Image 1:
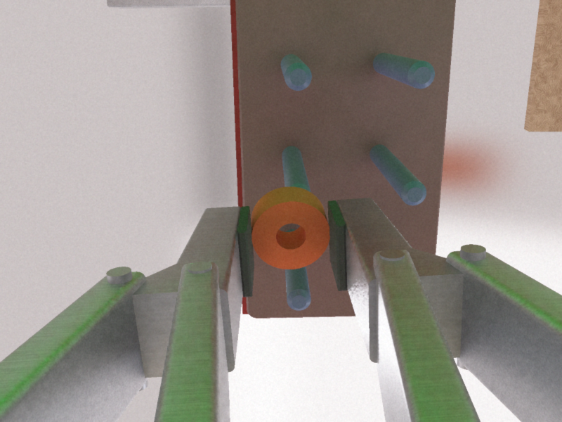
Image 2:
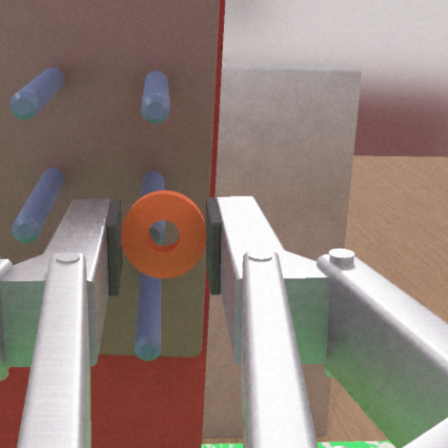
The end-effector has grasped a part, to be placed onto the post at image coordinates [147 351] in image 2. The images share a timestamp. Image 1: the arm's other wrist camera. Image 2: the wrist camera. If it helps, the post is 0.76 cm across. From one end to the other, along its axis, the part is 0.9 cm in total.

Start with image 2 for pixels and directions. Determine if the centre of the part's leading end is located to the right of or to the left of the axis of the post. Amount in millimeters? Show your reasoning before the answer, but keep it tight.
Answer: Leading end at [164, 230], post at [147, 351]
Gap along the axis ≈ 8.0 mm
Pushed straight on, it lands at [164, 221]
Its miss has a component of 15.2 px to the right
Scale that way ≈ 3.62 px/mm
Offset = 15.2 / 3.62 = 4.2 mm
=> 4.2 mm right
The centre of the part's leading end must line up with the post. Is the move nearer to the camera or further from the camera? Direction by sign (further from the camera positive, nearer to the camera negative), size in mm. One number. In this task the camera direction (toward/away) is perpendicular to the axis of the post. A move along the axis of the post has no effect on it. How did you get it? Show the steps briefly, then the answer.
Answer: Leading end at [164, 230], post at [147, 351]
Gap along the axis ≈ 8.0 mm
Pushed straight on, it lands at [164, 221]
Its miss has a component of 130.2 px nearer to the camera
Scale that way ≈ 3.37 px/mm
Offset = 130.2 / 3.37 = 38.6 mm
=> 38.6
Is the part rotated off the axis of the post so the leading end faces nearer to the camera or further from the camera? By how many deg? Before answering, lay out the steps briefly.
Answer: Leading end at [164, 230]
10 mm back along its center line: [163, 236]
If it were straight, that would be at [165, 243]
The difference has a component of 6.7 px nearer to the camera
At about 3.84 px/mm, that's 6.7 / 3.84 = 1.7 mm
Its tail end leans asin(1.7 / 10) = 10° that way, so its leading end points further from the camera
=> 10° further
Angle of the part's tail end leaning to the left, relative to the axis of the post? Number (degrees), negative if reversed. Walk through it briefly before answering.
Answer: Leading end at [164, 230]
10 mm back along its center line: [163, 236]
If it were straight, that would be at [165, 243]
The difference has a component of 1.8 px to the left
At about 4.05 px/mm, that's 1.8 / 4.05 = 0.4 mm
Its tail end leans asin(0.4 / 10) = 2° that way, so its leading end points to the right
=> 2
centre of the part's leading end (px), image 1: [288, 219]
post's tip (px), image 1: [298, 77]
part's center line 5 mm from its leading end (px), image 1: [289, 228]
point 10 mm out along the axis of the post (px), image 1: [300, 80]
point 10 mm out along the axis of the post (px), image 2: [147, 368]
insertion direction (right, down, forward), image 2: [0.01, -0.25, 0.97]
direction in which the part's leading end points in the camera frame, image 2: [0.05, -0.07, 1.00]
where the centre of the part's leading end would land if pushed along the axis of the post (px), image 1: [287, 211]
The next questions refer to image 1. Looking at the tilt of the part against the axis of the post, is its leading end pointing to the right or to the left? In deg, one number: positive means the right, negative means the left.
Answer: -3
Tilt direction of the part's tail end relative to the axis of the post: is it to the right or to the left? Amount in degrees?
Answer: 3° right
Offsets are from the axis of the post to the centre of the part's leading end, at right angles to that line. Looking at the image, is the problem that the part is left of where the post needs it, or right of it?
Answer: It's left of it.
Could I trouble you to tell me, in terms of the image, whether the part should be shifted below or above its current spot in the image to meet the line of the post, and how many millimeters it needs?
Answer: Above, 38.7 mm
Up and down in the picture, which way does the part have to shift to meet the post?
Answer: Up
